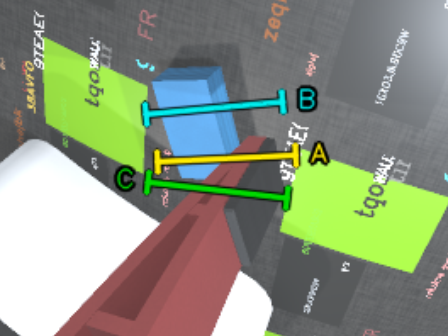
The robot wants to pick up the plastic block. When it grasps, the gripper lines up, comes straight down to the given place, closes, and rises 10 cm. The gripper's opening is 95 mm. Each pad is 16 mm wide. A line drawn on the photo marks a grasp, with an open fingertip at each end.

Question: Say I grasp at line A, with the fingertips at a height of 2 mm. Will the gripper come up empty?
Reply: No
